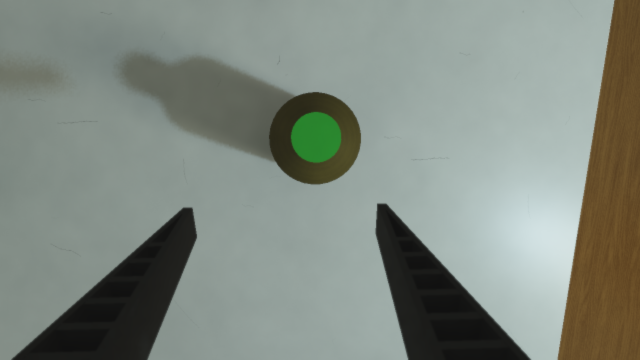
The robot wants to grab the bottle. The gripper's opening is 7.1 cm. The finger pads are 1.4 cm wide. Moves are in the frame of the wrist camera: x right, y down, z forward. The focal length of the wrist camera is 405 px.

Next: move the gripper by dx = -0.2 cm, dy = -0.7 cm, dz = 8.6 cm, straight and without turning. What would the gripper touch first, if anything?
Nothing
